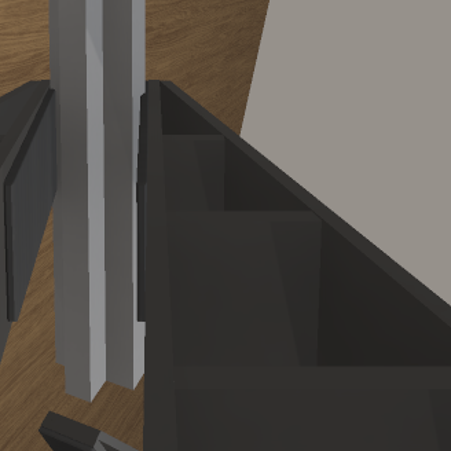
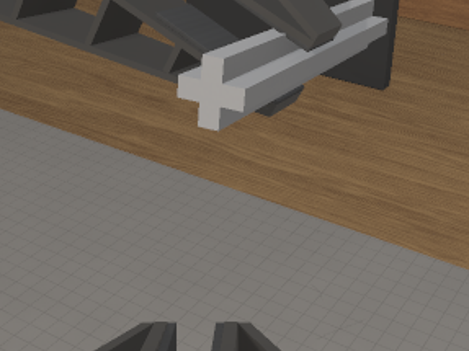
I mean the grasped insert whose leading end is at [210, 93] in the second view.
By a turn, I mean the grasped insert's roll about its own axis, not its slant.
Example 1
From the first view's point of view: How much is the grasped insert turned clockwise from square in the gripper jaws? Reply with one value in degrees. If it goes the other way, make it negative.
+24

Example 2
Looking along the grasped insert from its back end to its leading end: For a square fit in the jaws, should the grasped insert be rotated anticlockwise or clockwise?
Anticlockwise

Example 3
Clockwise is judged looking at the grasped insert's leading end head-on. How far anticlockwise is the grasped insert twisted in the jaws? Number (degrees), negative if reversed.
+24

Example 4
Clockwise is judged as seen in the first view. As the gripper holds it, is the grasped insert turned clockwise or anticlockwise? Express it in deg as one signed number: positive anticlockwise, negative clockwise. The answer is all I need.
-24
